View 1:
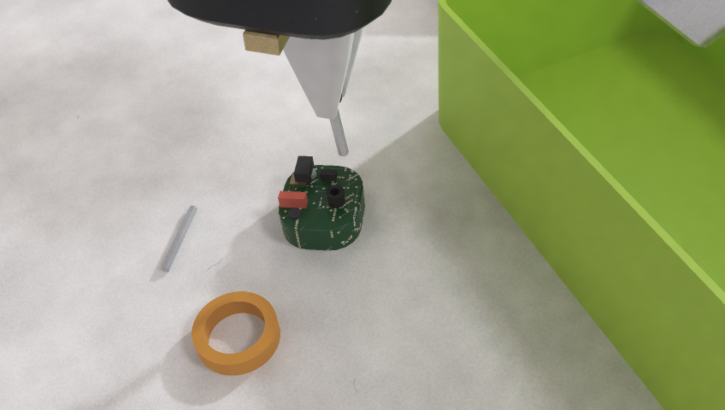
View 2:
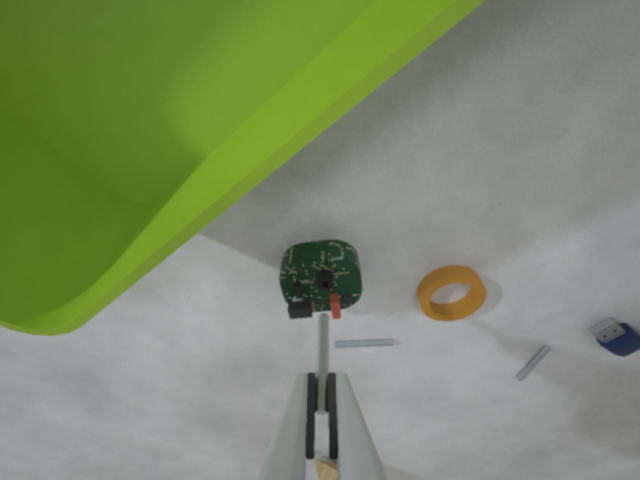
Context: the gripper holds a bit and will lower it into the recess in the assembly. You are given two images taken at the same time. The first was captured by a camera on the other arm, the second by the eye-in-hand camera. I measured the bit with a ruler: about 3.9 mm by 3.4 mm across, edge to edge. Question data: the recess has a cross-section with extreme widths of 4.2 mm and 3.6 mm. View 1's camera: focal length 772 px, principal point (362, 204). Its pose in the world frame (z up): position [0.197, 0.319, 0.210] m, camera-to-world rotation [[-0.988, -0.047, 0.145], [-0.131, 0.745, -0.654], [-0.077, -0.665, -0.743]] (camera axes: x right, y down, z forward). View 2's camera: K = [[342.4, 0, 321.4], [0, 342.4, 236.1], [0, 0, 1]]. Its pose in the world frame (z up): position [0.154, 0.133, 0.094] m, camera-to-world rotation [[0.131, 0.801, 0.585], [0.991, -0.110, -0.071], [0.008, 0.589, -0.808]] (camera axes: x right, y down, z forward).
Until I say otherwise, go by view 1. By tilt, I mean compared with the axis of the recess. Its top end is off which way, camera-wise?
Away from the camera.

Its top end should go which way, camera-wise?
Toward the camera.

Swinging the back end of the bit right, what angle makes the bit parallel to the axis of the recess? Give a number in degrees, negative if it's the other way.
5

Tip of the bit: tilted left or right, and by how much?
Right by 5°

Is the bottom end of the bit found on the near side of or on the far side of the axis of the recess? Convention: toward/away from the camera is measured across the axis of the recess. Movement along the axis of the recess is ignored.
Near side

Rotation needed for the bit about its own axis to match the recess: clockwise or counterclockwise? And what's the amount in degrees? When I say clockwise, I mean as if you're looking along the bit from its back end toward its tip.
8° counterclockwise

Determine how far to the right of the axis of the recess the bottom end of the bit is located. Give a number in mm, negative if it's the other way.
5.3

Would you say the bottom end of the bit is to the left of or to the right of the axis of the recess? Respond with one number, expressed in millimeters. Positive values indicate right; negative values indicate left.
5.3
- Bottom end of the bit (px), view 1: (343, 153)
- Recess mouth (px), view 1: (334, 191)
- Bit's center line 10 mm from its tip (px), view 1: (338, 132)
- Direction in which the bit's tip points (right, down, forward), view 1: [0.17, 0.70, 0.69]
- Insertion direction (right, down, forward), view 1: [0.08, 0.67, 0.74]
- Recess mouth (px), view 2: (325, 284)
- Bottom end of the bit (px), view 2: (323, 315)
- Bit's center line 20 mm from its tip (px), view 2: (322, 370)
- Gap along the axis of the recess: 20.6 mm
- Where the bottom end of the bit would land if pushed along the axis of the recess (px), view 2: (323, 275)
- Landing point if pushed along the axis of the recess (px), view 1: (348, 191)
